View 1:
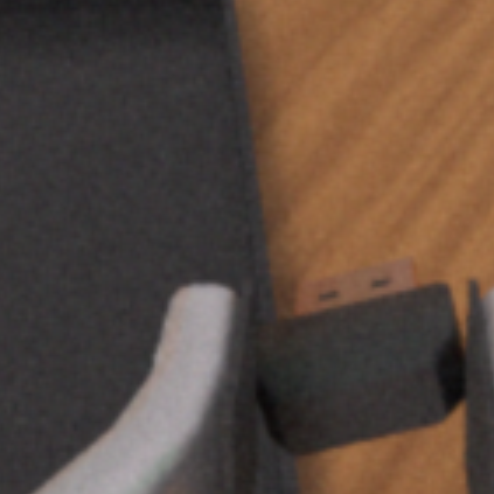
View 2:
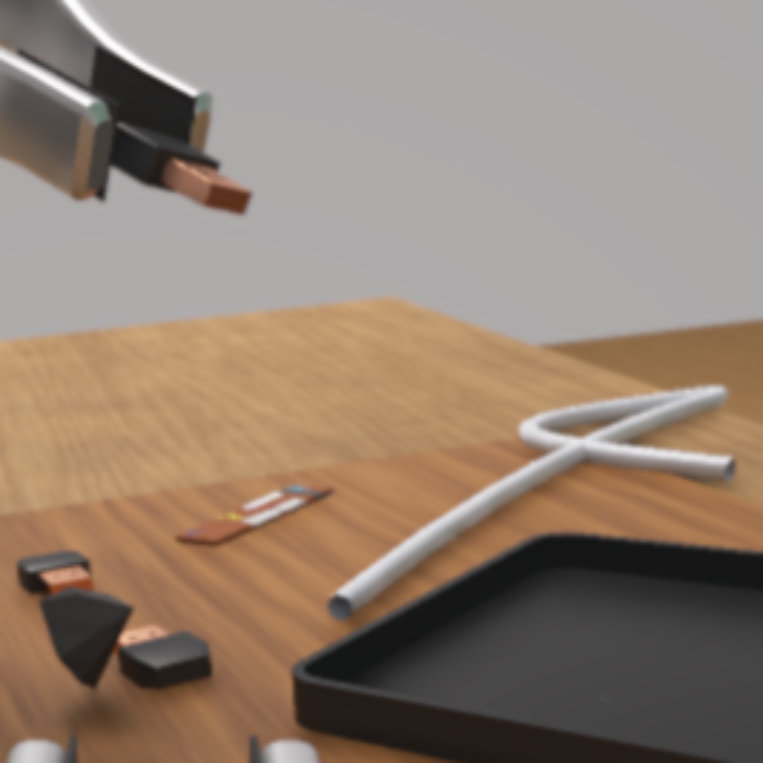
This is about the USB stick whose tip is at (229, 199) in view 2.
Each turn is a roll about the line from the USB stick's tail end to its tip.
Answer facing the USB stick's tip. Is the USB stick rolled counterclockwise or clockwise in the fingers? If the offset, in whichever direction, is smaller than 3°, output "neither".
Clockwise

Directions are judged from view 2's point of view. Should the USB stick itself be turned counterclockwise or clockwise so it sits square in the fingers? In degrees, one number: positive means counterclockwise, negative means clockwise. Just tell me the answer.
14

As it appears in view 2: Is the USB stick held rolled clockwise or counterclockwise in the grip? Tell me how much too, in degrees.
Clockwise, 14°
